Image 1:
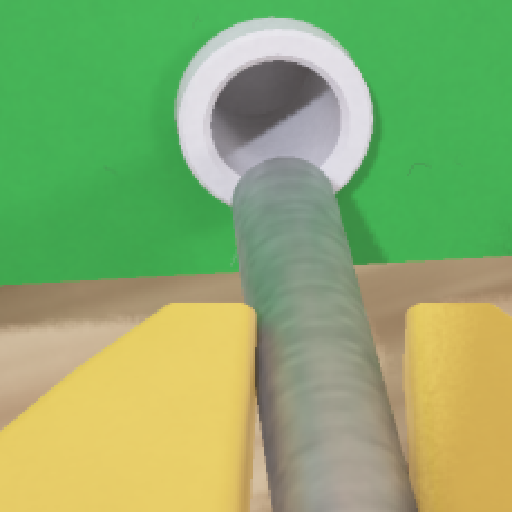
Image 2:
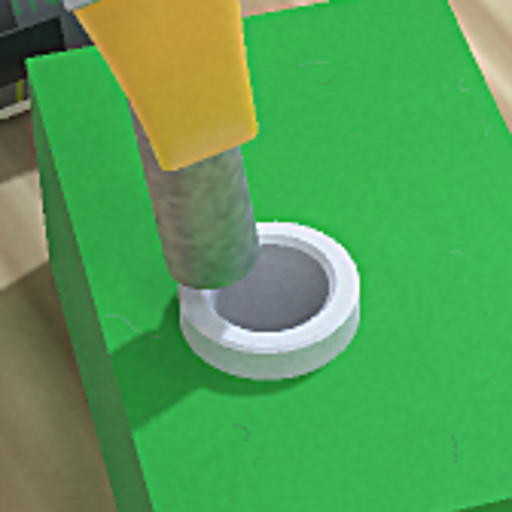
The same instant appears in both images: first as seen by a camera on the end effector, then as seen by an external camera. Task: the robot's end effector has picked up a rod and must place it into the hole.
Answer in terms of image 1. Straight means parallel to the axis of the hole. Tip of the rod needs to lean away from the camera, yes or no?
Yes
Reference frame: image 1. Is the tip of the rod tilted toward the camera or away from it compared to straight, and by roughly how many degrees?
Toward the camera, 5°
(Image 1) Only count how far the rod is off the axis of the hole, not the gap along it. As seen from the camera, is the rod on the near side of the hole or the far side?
far
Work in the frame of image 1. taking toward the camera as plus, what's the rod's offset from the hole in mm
-4.7 mm
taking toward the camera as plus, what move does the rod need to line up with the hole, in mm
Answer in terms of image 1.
+4.7 mm
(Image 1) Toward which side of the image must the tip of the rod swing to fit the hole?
Left
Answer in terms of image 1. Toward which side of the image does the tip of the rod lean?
Right
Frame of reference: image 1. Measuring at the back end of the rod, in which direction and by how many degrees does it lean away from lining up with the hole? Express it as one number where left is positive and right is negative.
+4°
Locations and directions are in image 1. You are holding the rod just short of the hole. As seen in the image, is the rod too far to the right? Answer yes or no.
No
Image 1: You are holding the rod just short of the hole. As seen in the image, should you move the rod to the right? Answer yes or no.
Yes
